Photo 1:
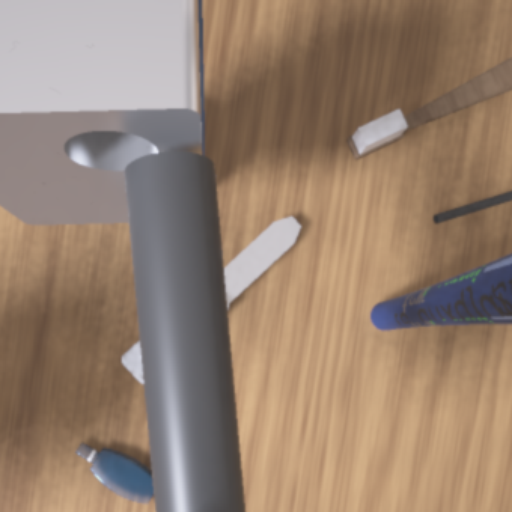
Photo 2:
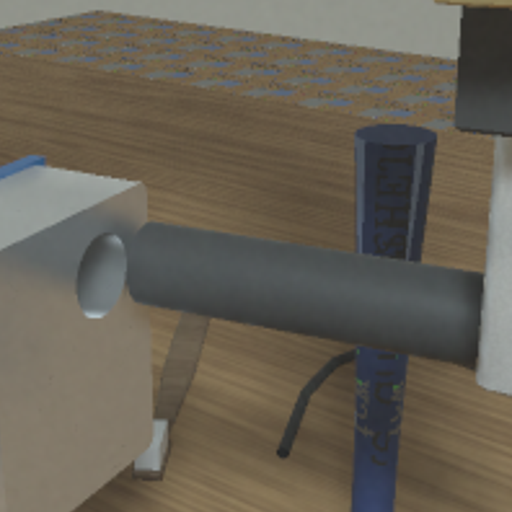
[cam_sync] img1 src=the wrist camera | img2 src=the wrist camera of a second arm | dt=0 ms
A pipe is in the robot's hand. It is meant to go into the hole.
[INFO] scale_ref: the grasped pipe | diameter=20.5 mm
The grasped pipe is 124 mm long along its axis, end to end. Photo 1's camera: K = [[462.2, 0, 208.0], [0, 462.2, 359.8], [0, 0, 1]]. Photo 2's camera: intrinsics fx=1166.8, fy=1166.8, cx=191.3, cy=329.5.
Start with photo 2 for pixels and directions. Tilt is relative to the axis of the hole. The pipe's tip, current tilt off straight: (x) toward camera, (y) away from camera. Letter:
x
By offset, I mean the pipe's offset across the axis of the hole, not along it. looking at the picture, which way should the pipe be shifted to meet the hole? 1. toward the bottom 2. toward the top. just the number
1
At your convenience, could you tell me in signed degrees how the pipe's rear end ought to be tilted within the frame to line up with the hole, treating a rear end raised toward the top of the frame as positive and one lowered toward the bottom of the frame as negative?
-1.8°
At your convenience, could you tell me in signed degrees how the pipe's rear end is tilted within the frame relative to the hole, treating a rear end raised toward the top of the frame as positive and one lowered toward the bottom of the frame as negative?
+1.8°
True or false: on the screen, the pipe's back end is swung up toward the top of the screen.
True
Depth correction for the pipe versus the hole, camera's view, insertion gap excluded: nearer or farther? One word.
nearer
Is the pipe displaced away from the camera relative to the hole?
Yes
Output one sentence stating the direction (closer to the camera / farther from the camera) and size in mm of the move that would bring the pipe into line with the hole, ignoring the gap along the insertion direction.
Move it 11.9 mm closer to the camera.
